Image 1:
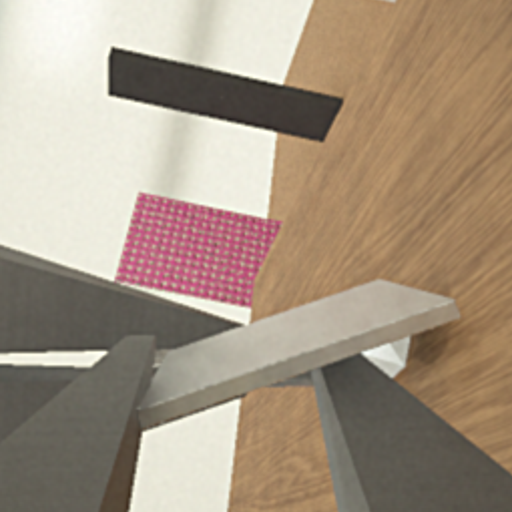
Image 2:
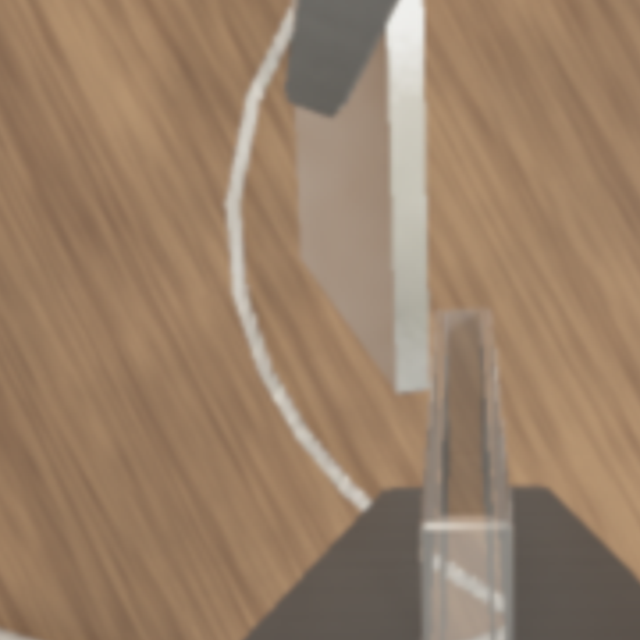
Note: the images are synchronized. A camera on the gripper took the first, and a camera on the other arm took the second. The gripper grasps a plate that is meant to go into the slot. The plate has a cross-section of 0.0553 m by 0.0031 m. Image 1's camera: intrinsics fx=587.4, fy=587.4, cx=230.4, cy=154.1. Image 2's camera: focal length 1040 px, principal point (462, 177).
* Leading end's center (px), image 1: (276, 321)
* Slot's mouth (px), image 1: (227, 372)
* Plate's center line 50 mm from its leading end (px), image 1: (300, 363)
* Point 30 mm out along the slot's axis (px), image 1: (226, 406)
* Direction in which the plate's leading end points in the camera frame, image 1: [0.00, 0.14, 0.99]
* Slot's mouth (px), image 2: (464, 387)
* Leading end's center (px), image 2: (351, 311)
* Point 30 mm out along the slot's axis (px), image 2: (461, 105)
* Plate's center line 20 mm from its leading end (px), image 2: (346, 142)
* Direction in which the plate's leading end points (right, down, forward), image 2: [0.01, 0.99, 0.16]
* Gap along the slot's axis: 4.8 mm
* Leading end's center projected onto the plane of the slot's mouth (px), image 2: (352, 351)
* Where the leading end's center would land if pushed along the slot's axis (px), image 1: (274, 318)
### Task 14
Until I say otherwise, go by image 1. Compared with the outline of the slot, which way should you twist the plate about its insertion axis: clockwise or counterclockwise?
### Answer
Twist it clockwise.
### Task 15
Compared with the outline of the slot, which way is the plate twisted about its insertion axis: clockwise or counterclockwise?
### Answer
It's twisted counterclockwise.
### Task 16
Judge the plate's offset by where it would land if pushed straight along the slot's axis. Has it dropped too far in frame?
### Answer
No
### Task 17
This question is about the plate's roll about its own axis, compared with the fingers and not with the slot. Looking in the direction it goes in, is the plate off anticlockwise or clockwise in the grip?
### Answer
anticlockwise
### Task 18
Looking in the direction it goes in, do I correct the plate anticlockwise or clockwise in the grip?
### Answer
clockwise
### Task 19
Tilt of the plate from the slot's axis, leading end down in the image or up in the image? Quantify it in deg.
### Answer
0°
